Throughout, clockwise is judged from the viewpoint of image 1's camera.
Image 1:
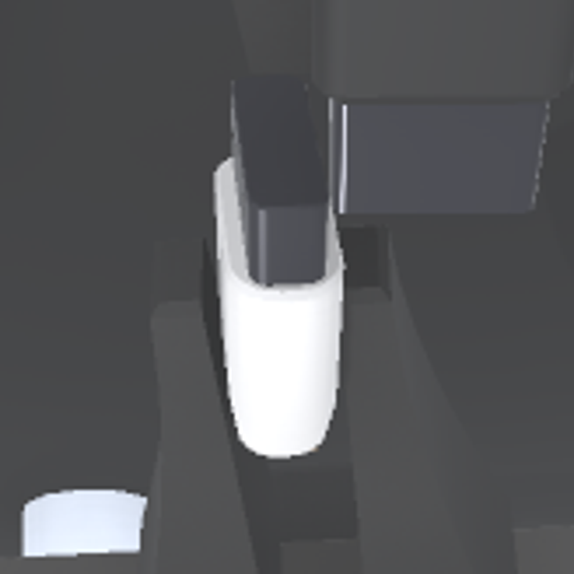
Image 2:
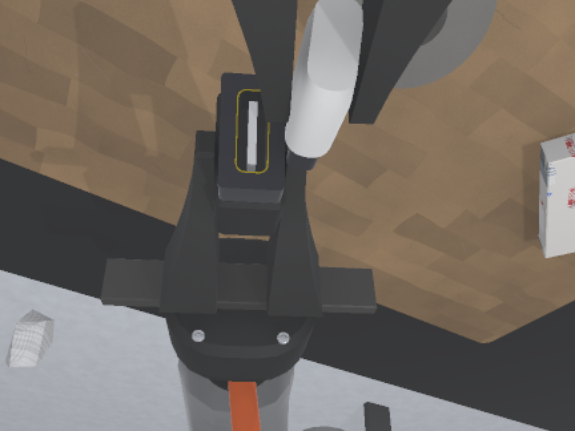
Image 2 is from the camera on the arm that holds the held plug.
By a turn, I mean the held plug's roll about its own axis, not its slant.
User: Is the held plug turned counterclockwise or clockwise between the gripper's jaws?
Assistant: Counterclockwise
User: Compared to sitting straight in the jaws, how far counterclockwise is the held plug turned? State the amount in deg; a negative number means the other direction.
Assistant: 7
